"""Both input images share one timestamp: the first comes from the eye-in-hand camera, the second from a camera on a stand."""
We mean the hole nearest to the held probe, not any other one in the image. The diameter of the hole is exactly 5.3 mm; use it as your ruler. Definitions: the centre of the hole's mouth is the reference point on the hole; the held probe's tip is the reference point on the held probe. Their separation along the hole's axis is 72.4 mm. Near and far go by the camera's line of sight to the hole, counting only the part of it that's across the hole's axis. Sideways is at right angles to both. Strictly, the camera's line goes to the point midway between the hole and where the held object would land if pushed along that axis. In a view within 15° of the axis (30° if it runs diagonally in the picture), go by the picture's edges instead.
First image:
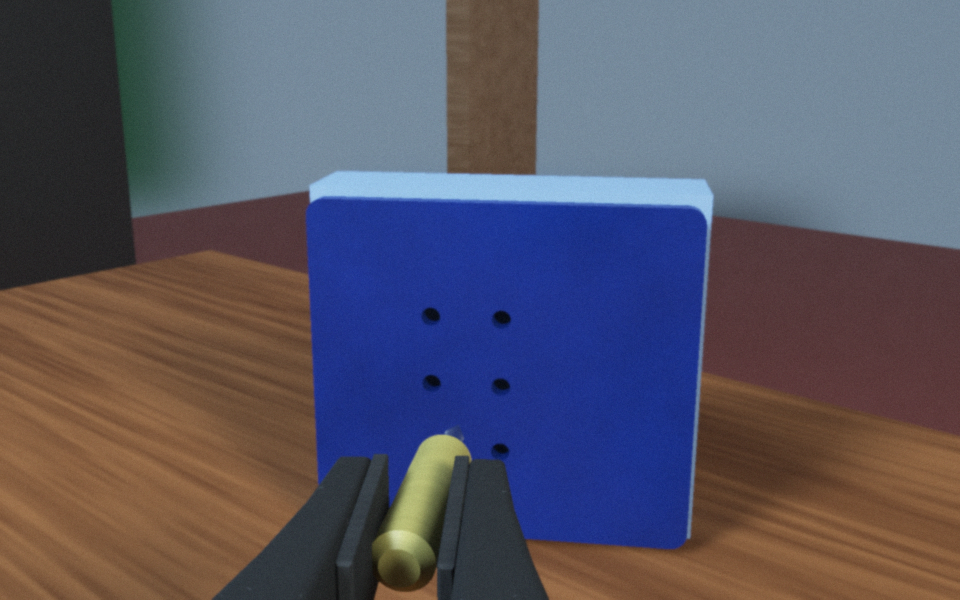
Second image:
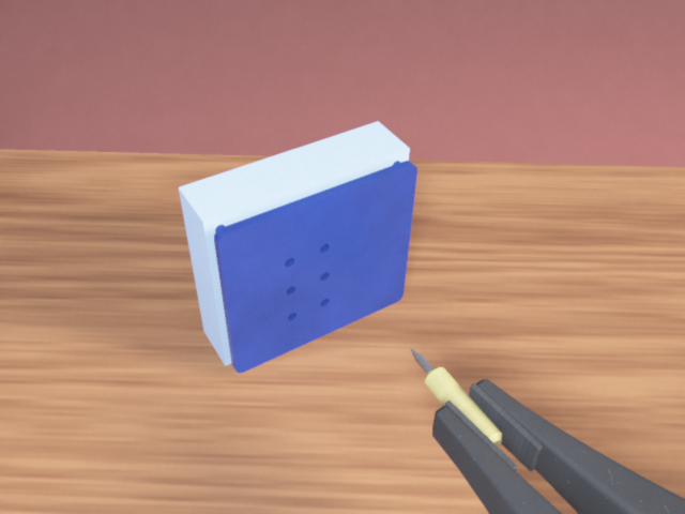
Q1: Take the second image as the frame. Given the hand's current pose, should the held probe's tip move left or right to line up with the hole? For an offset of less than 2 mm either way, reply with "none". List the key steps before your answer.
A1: Tip at (411, 349), hole at (324, 248)
Gap along the axis ≈ 72.4 mm
Pushed straight in, it lands at (324, 249)
Its miss has a component of 0.7 px left
Scale that way ≈ 2.04 px/mm
Offset = 0.7 / 2.04 = 0.3 mm
Final answer: none
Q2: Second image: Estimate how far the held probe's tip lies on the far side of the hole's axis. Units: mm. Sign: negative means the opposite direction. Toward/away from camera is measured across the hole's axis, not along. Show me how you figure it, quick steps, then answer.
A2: The second image: tip at (411, 349), hole at (324, 248)
The first image: tip at (458, 425), hole at (501, 319)
Let g be the gap along the axis, d the offset away from the second image's camera, and s the offset to the right in the second image
s ≈ -0.3 mm
In the second image it looks 56.6 mm out along the axis: 0.78 g + 0.63 d = 56.6
In the first image it looks 0.2 mm across the axis (right is positive): 0.76 d + 0.64 s = 0.2
Solving: g = 72.1 mm, d = 0.5 mm
Final answer: 0.5
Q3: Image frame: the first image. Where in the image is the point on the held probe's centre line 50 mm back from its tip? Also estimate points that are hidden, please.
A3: (405, 553)
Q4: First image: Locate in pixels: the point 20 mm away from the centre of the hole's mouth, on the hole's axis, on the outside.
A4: (491, 342)
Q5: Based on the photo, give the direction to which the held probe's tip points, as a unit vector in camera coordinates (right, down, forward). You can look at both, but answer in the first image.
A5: [0.14, -0.27, 0.95]
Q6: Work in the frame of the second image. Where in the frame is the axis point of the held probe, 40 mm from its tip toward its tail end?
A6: (470, 418)
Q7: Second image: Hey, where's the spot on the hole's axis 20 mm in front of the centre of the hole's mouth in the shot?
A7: (346, 273)
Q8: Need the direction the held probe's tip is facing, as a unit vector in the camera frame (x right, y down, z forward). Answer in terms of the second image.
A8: [-0.52, -0.59, 0.62]
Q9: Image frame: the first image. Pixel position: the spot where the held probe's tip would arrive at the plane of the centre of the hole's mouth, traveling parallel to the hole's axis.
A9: (501, 322)
